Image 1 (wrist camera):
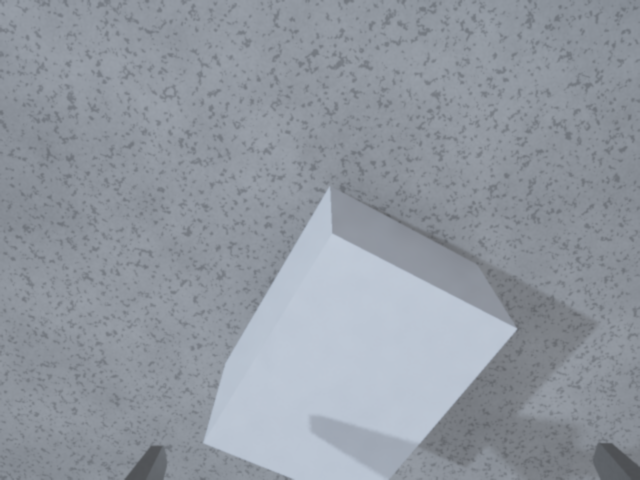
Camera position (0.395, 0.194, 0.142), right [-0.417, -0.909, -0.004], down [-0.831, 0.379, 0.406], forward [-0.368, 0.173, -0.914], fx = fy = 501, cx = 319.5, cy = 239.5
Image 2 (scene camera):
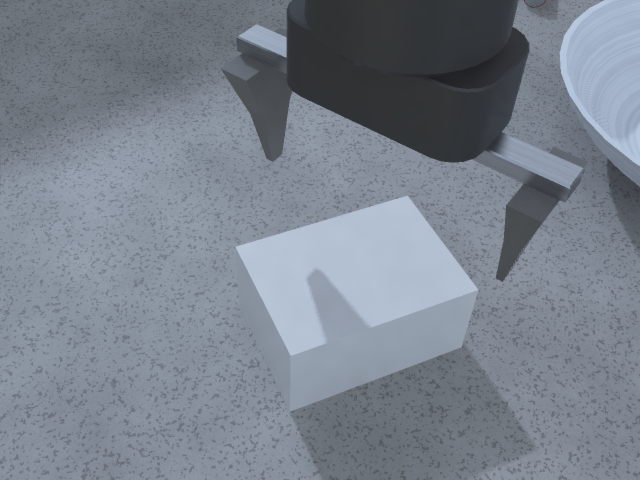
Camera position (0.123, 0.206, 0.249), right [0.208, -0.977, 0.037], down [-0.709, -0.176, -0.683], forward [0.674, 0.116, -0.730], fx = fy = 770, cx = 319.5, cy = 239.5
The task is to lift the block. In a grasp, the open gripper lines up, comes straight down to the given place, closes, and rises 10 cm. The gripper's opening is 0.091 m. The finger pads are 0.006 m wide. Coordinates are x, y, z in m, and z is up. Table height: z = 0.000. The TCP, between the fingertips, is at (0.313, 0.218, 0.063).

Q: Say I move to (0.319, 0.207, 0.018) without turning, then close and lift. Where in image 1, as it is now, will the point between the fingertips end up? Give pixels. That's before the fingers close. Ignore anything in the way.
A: (390, 301)

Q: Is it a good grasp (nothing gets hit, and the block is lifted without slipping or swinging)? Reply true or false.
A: true
